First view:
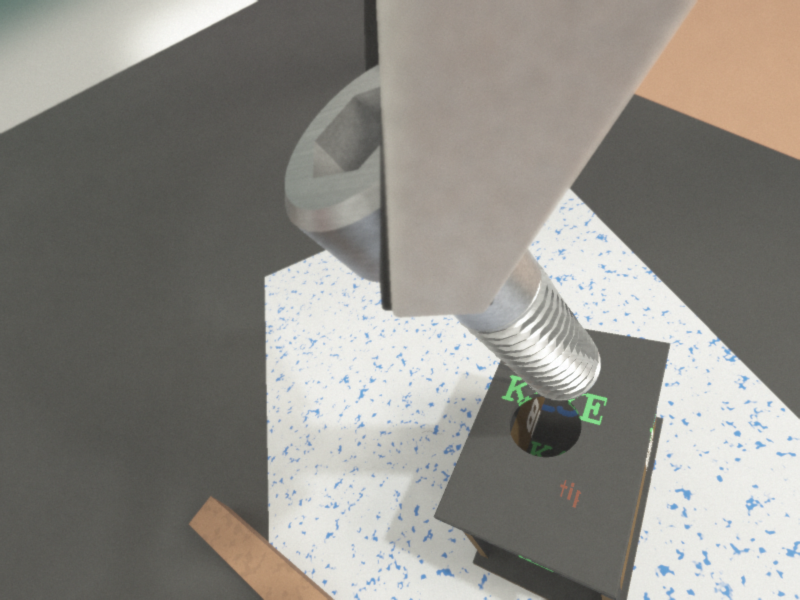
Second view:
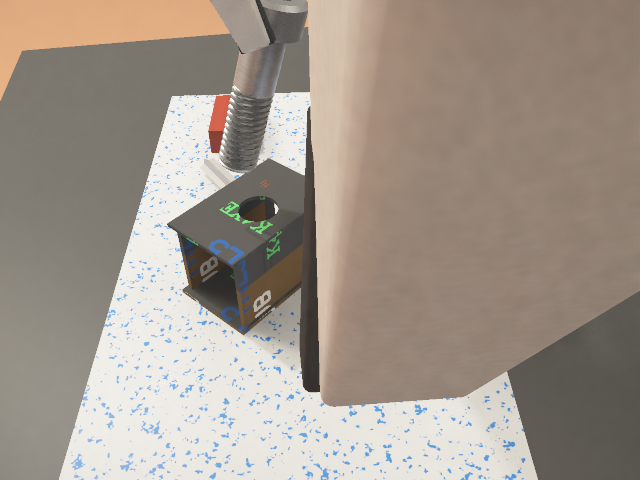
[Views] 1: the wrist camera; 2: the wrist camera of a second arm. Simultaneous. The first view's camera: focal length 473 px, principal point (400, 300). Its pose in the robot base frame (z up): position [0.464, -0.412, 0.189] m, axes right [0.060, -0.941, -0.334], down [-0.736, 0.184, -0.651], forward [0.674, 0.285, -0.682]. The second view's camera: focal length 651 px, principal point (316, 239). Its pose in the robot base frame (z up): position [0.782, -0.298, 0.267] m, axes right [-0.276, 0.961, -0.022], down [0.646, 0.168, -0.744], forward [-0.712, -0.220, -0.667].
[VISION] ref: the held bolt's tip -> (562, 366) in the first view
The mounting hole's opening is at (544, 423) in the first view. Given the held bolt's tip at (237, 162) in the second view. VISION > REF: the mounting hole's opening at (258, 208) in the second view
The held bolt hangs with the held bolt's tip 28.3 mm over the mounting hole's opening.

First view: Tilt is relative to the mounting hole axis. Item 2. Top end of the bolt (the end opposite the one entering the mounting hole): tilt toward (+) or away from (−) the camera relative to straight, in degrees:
8.0°
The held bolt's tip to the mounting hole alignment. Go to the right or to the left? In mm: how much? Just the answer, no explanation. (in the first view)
8.3 mm left
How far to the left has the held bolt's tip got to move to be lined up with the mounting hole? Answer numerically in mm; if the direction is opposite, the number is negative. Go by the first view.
+8.3
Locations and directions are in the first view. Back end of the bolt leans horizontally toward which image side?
Left
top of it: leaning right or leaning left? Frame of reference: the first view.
left
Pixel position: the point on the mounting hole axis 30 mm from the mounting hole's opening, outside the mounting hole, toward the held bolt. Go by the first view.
(529, 369)
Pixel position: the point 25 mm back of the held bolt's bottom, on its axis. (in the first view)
(525, 324)
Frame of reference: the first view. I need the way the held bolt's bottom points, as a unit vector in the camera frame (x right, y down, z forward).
[0.56, 0.47, 0.68]
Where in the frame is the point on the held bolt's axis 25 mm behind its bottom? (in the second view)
(247, 119)
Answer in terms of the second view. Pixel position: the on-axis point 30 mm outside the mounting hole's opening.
(253, 161)
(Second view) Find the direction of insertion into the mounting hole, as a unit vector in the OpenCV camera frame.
[0.02, 0.74, 0.67]
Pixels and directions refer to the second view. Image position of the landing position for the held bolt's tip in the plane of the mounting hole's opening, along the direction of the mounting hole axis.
(242, 207)
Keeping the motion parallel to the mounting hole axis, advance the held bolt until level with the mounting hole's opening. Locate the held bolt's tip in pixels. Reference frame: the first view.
(572, 418)
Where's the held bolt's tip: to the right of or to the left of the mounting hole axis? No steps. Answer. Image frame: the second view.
left
